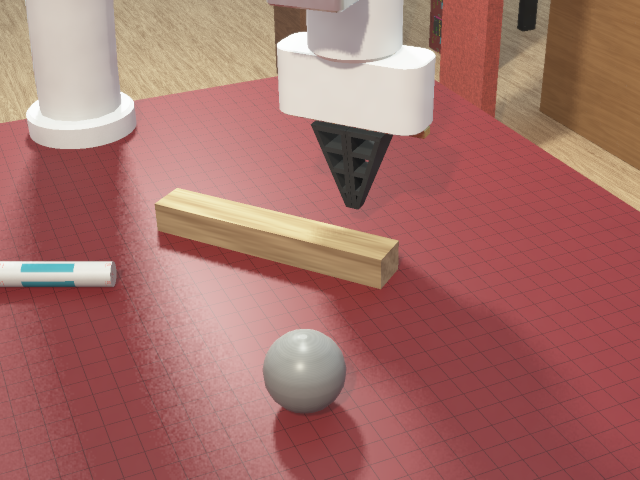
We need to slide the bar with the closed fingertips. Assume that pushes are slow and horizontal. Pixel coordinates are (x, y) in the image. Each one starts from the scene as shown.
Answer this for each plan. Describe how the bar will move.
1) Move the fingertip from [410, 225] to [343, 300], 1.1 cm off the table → It slides, and turns clockwise by about 35° (seen from above).
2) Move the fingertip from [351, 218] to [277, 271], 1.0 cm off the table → It slides, and turns clockwise by about 35° (seen from above).
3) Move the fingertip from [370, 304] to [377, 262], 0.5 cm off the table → It slides, and turns counterclockwise by about 15° (seen from above).
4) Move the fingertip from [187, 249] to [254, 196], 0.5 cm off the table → It slides, and turns clockwise by about 40° (seen from above).
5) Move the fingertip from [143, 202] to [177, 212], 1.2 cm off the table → It slides along with almost no turn.
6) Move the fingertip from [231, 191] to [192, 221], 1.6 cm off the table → It slides, and turns counterclockwise by about 20° (seen from above).
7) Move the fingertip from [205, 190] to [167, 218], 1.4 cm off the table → It slides, and turns counterclockwise by about 20° (seen from above).
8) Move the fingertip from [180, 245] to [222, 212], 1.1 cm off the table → It slides, and turns clockwise by about 20° (seen from above).
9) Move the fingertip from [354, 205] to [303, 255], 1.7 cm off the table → It slides, and turns clockwise by about 25° (seen from above).
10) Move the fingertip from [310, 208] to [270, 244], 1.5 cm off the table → It slides, and turns clockwise by about 25° (seen from above).
